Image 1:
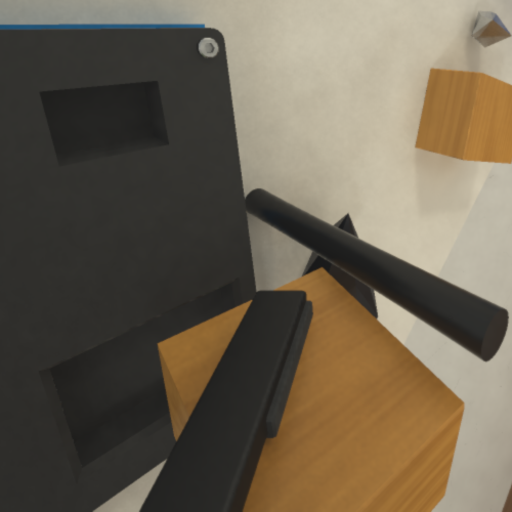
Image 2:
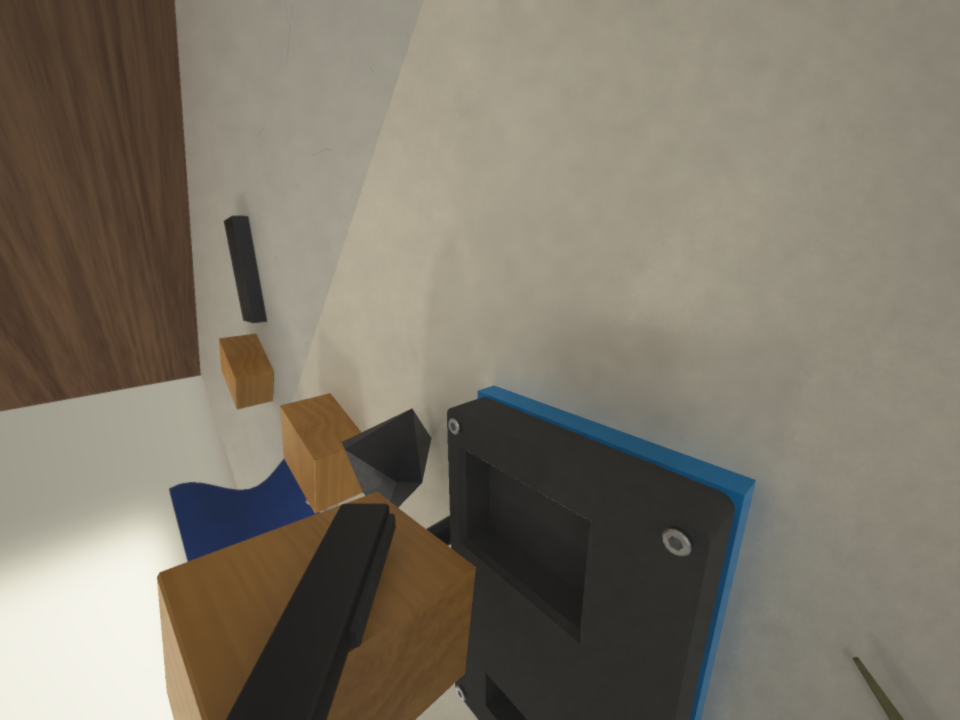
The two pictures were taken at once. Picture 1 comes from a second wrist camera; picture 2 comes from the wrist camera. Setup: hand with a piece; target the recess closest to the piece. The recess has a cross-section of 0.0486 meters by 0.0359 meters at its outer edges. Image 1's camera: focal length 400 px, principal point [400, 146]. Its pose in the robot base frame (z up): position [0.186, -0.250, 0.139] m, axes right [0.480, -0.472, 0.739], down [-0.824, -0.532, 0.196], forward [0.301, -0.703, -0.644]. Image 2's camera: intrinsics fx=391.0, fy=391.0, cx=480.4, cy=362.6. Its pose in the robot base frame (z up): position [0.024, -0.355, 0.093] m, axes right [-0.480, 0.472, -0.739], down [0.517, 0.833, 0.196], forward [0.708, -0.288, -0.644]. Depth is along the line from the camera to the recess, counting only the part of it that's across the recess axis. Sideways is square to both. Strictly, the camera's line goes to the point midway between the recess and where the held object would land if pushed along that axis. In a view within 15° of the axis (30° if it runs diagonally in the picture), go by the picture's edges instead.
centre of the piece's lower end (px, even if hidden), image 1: [252, 343]
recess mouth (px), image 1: [166, 370]
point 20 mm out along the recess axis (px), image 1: [192, 409]
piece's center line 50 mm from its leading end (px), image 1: [355, 494]
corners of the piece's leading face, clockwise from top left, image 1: [159, 342], [319, 268], [317, 344], [175, 430]
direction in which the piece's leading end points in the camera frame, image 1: [-0.68, -0.33, 0.65]
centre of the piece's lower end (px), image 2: [418, 572]
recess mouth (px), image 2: [512, 534]
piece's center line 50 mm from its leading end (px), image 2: [233, 682]
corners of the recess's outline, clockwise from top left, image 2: [461, 452], [585, 525], [576, 634], [462, 540]
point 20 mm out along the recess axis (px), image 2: [462, 569]
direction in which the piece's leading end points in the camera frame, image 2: [0.68, -0.09, 0.73]
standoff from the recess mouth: 23.2 mm
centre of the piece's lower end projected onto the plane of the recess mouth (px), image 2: [474, 536]
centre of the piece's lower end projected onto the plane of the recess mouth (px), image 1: [218, 308]
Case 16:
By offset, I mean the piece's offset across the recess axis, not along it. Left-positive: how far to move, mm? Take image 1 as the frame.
21.0 mm
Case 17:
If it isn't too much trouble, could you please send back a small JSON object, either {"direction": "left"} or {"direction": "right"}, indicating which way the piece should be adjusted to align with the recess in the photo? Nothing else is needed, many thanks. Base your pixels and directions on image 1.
{"direction": "left"}
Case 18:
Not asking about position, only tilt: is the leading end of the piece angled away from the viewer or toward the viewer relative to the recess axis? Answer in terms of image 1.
toward
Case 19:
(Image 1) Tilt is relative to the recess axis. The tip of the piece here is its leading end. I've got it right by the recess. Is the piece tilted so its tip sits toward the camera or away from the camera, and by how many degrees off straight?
Tip toward the camera, 6°
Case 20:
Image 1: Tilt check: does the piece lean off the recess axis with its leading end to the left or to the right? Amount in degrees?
right, 6°
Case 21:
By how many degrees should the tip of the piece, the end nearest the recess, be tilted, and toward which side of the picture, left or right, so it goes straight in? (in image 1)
6° to the left
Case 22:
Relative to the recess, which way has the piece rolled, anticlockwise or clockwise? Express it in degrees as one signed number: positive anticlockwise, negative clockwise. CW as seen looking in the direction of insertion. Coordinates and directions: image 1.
0
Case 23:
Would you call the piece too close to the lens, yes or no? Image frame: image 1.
Yes
